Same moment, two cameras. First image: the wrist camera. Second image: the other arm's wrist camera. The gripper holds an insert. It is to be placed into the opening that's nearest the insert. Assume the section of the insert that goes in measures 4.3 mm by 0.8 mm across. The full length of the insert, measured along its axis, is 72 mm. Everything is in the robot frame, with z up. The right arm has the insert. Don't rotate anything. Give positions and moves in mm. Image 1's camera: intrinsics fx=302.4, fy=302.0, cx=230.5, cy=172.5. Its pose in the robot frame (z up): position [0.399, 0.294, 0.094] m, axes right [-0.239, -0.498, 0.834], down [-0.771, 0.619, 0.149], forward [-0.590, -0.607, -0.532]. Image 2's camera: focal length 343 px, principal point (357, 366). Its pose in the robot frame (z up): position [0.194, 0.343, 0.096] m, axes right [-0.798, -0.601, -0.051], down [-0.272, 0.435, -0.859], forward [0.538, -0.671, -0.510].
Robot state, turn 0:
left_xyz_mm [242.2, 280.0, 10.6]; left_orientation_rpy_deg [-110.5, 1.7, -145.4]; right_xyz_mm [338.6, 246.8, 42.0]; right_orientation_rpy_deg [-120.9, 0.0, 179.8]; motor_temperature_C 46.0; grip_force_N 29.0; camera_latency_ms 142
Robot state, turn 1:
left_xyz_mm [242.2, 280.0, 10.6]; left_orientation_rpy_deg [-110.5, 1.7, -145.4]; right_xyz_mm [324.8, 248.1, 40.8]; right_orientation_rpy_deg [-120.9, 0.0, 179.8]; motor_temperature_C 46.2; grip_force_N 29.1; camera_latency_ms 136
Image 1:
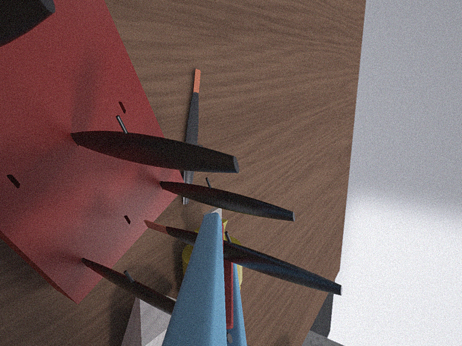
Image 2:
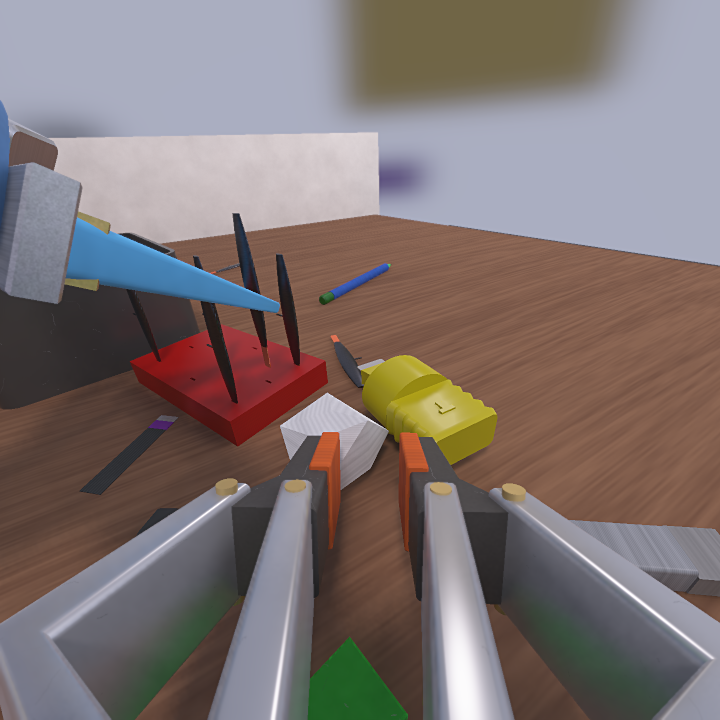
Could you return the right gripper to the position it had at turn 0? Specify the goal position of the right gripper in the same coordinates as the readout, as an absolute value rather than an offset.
[338.6, 246.8, 42.0]
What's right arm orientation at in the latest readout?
[-120.9, 0.0, 179.8]
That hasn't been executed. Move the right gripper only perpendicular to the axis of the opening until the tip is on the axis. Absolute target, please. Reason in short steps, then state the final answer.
Now at [324.8, 248.1, 40.8]
Move by [0.6, 1.5, 0.0]
x: 324.8 + 0.6 = 325.4
y: 248.1 + 1.5 = 249.6
z: 40.8 + 0.0 = 40.8
=> [325.4, 249.6, 40.8]
